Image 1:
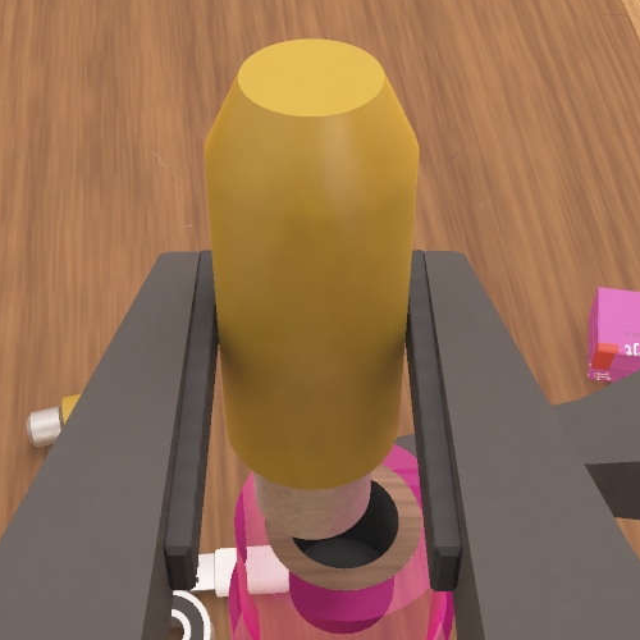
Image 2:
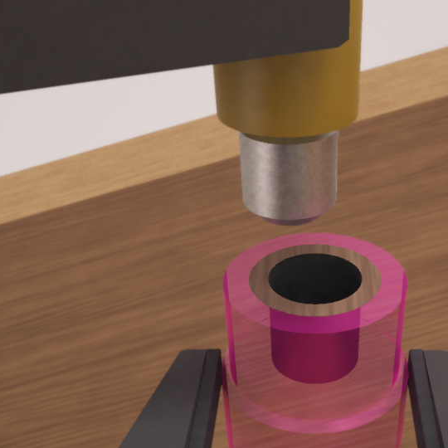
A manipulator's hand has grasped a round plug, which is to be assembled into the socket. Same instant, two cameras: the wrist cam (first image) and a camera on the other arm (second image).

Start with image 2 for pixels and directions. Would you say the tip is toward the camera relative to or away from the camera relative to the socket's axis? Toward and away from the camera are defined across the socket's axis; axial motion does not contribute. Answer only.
Away
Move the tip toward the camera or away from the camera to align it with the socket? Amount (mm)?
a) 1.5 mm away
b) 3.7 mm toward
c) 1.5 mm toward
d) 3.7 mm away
b
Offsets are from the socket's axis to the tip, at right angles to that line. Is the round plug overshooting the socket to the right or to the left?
left
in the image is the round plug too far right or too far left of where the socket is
too far left
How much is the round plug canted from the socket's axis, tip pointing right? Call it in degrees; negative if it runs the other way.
0
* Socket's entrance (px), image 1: [343, 518]
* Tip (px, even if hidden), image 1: [312, 499]
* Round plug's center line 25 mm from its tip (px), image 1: [311, 342]
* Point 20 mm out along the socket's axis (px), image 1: [346, 407]
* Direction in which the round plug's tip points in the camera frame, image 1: [0.01, 0.80, 0.60]
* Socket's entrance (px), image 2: [315, 277]
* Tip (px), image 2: [290, 210]
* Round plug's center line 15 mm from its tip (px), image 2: [287, 103]
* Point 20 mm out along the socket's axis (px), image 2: [315, 142]
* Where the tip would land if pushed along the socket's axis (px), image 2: [291, 263]
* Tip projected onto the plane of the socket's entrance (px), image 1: [312, 544]
